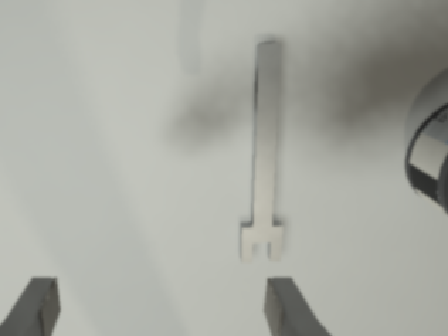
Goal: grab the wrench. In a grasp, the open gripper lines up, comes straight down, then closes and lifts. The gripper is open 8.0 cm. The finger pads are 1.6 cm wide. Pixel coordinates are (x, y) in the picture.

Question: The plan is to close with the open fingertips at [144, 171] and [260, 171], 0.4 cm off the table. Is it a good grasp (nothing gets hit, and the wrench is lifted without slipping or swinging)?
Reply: No.
